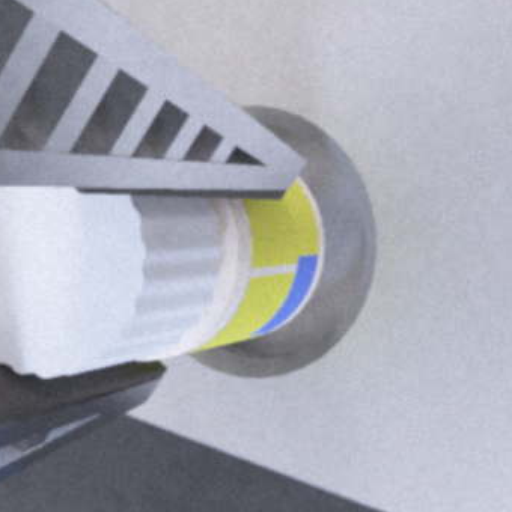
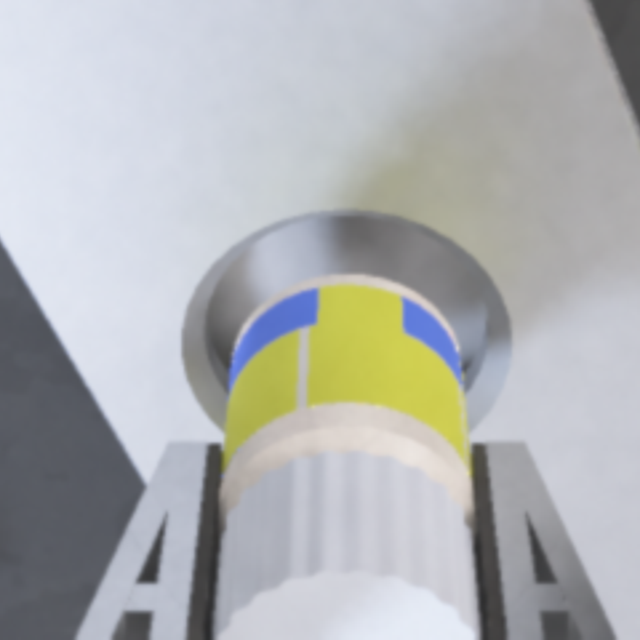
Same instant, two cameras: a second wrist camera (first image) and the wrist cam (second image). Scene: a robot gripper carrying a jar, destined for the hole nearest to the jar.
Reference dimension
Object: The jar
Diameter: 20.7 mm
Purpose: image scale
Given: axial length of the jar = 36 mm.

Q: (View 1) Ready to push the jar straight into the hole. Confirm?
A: Yes. It's lined up and straight, so slide it straight in.

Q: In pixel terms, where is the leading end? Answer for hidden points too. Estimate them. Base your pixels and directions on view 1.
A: [245, 243]

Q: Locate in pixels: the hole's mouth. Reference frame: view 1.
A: [248, 242]

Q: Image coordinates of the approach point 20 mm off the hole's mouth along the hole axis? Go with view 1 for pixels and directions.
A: [151, 248]

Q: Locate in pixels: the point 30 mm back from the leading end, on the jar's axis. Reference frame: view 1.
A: [81, 252]

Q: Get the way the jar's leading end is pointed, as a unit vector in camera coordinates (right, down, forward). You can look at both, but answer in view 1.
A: [0.37, -0.05, 0.93]

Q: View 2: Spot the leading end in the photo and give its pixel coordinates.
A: [346, 354]

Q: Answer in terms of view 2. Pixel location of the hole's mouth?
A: [346, 349]

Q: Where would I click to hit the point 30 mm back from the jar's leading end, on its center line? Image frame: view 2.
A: [346, 612]

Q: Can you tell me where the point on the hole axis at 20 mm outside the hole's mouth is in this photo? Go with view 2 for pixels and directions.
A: [346, 507]

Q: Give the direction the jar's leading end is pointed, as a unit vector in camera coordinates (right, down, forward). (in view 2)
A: [0.00, -0.41, 0.91]

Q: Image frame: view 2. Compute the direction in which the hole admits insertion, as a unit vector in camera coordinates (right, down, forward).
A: [0.00, -0.41, 0.91]

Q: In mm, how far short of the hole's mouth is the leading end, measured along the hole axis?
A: 0.7 mm

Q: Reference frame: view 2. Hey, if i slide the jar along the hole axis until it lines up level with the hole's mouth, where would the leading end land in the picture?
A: [346, 349]

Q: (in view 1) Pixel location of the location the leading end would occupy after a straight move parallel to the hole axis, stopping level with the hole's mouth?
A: [248, 242]
